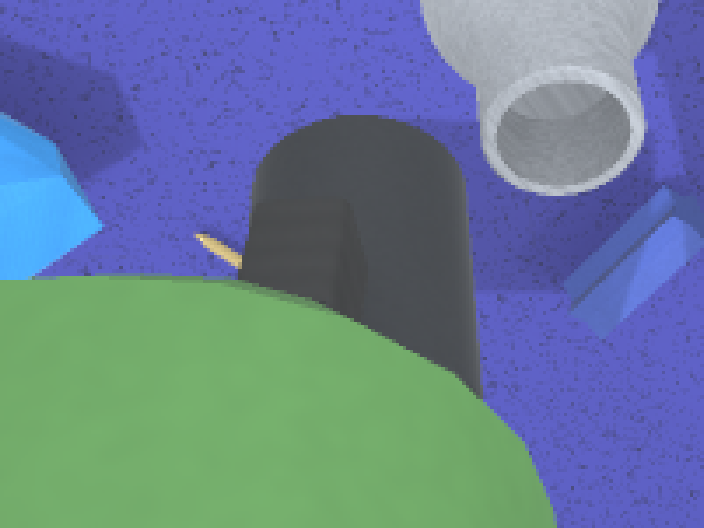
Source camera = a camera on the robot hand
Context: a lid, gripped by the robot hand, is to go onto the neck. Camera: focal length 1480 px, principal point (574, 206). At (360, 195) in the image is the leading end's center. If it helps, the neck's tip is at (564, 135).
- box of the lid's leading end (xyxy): [251, 113, 465, 271]
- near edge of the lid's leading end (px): (347, 113)
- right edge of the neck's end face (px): (646, 129)
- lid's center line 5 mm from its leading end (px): (360, 233)
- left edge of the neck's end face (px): (481, 142)
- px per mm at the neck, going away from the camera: 8.1
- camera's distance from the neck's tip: 14.1 cm
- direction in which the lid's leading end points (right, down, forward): [-0.11, -0.67, 0.74]
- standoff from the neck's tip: 6.9 mm
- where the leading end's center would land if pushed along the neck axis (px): (360, 147)

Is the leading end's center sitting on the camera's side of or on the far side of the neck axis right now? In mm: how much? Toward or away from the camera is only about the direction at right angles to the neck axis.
0.5 mm to the camera's side
